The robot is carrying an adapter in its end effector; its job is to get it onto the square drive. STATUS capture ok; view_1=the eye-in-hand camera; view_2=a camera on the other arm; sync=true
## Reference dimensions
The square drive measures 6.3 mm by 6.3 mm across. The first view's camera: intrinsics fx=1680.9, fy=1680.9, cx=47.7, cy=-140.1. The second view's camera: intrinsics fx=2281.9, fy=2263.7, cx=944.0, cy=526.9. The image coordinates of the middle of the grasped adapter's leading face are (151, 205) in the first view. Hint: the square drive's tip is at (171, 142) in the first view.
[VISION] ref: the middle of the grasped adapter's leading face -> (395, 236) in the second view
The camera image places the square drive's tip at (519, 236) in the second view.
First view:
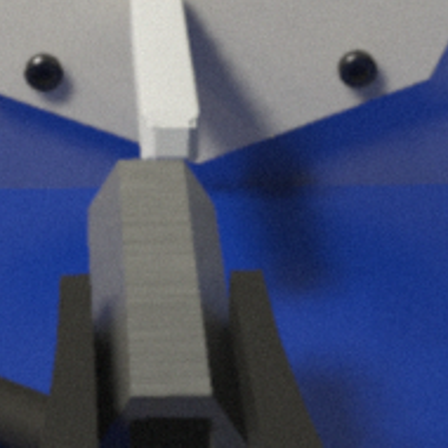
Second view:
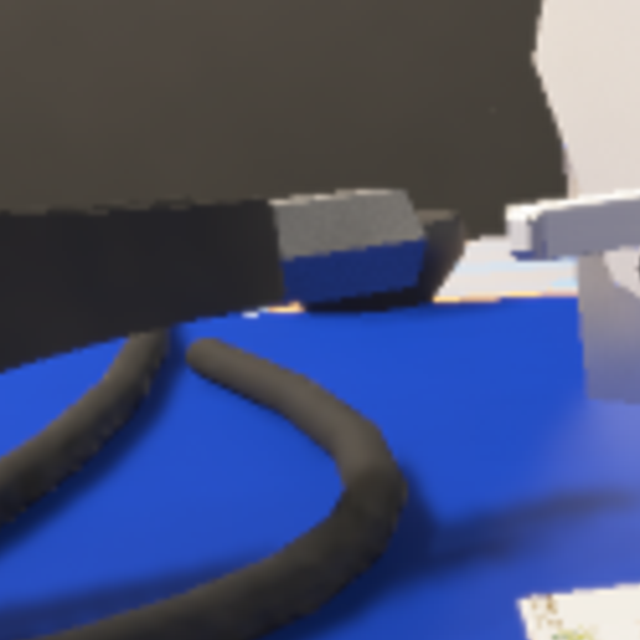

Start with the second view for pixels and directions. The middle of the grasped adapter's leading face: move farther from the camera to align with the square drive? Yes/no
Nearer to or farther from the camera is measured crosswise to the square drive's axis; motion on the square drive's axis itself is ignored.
no
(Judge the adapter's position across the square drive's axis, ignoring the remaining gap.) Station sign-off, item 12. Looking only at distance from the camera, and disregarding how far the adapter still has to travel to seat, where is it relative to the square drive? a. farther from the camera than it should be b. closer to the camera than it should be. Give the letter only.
a
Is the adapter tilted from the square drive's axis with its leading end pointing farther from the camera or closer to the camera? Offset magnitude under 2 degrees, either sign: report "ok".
ok
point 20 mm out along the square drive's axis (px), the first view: (184, 245)
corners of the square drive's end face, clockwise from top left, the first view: (147, 121), (195, 121), (194, 162), (147, 162)
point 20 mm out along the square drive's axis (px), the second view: (377, 257)
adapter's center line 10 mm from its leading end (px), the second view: (320, 247)
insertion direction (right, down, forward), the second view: [0.66, -0.21, 0.72]
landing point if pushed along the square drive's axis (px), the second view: (501, 221)
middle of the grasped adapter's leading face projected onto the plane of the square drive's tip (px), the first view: (144, 129)
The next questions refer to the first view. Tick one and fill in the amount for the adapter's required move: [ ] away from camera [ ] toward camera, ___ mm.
Away from camera, 1.9 mm
